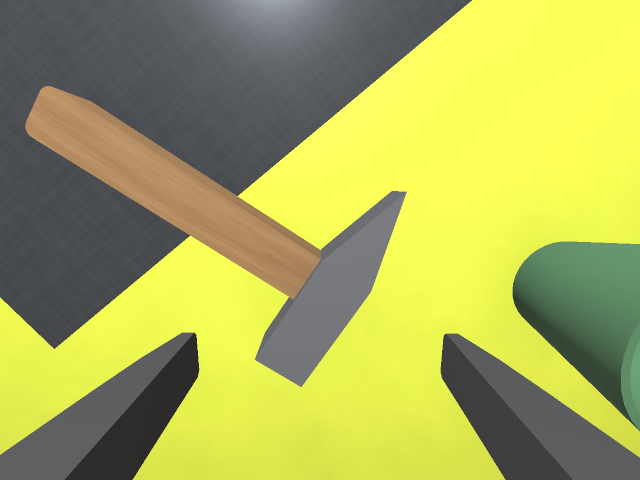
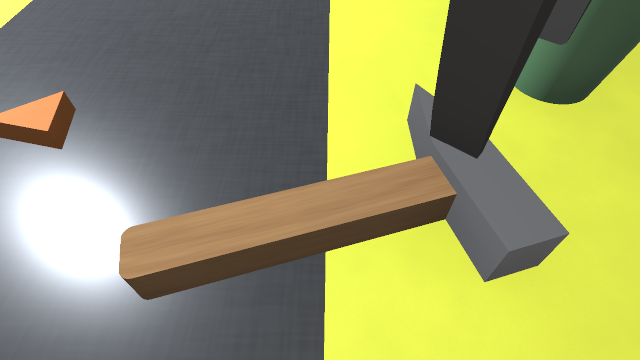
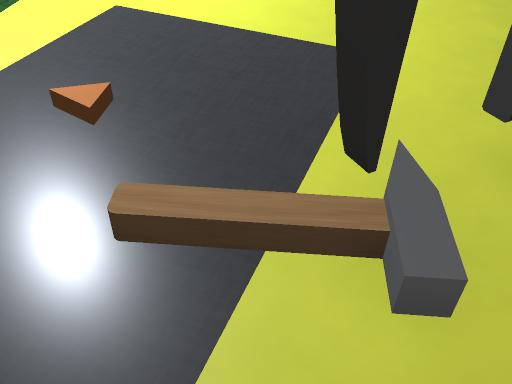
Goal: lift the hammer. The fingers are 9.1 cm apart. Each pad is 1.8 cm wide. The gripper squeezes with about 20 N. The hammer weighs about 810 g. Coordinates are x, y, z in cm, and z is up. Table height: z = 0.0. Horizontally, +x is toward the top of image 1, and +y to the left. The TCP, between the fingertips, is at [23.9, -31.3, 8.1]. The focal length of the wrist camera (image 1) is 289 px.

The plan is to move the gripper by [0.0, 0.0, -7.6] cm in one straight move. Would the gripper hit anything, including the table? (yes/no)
no

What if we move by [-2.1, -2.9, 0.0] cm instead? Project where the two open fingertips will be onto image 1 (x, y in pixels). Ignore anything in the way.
[277, 403] and [512, 403]

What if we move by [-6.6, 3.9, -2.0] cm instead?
[145, 453] and [333, 454]

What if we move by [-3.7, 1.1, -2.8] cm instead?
[205, 389] and [391, 390]

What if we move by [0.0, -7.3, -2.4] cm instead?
[379, 322] and [579, 323]

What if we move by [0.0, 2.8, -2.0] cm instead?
[153, 326] and [359, 327]

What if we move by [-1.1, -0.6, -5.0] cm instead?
[248, 319] and [413, 319]

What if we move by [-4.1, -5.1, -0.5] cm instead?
[333, 437] and [552, 438]
